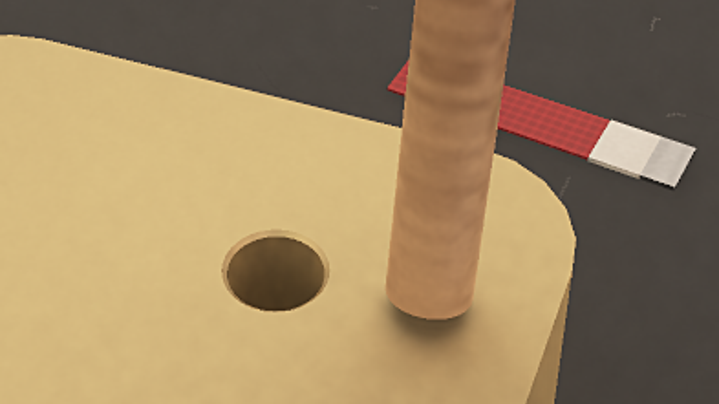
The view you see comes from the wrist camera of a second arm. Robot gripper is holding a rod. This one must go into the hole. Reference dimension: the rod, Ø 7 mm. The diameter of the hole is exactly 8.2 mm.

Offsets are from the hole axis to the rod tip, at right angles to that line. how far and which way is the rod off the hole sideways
12.4 mm right
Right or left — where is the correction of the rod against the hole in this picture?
Left
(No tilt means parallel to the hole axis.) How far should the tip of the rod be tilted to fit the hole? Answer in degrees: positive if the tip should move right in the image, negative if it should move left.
+5°
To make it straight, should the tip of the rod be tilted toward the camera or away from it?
The tip should be tilted 13° away from the camera.
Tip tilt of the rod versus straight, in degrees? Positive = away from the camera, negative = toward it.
-13°
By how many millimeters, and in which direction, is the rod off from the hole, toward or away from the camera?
2.9 mm toward the camera
